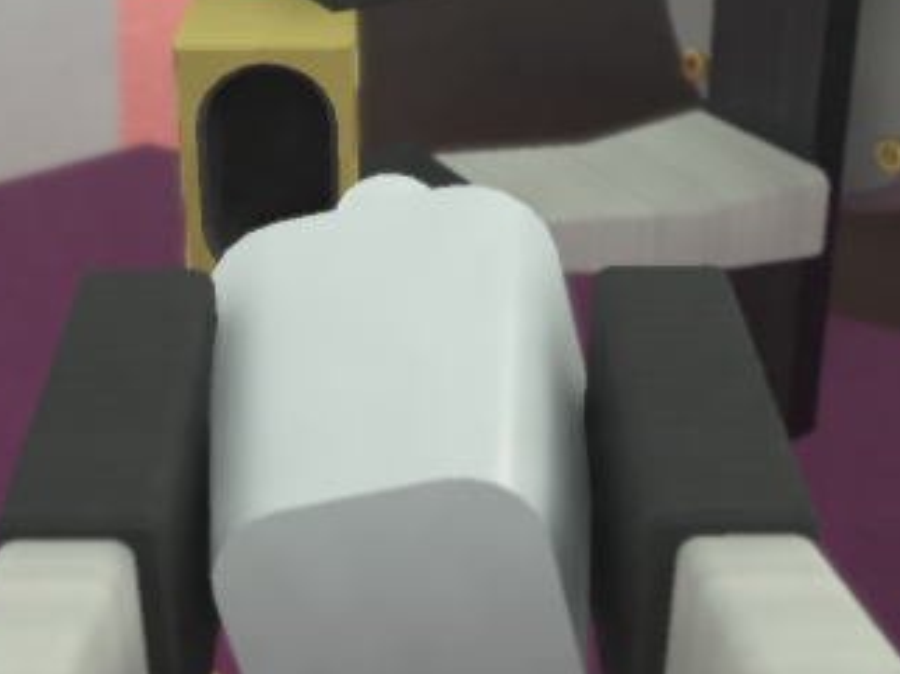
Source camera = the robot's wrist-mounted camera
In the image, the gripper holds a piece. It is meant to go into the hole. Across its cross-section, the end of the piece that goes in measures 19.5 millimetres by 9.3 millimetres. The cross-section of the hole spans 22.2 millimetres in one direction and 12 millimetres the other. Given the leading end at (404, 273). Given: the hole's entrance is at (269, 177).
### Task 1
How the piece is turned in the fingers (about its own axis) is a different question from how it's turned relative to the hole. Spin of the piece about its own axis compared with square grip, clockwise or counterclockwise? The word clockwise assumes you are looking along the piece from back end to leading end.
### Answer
Counterclockwise
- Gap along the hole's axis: 19.9 mm
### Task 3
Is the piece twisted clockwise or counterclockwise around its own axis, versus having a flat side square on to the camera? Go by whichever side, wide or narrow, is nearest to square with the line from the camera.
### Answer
Counterclockwise
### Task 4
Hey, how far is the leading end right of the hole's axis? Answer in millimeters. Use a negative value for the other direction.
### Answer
+12.6
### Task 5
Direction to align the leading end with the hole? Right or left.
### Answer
Left
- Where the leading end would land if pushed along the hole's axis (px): (398, 170)
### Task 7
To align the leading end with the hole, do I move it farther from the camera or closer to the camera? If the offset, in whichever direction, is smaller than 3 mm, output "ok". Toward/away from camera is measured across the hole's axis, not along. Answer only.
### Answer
ok
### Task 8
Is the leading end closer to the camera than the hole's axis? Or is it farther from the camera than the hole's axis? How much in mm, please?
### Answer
Closer, 1.3 mm
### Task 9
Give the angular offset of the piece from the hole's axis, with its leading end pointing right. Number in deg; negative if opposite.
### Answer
+2
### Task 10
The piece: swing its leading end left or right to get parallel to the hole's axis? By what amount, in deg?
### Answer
Left, 2°
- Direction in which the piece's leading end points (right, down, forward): [0.01, -0.33, 0.95]
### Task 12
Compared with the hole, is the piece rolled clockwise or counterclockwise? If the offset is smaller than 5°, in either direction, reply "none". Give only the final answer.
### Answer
Counterclockwise
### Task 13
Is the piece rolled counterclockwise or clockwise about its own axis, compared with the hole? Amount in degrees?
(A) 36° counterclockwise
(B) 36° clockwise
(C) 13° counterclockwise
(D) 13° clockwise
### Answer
C
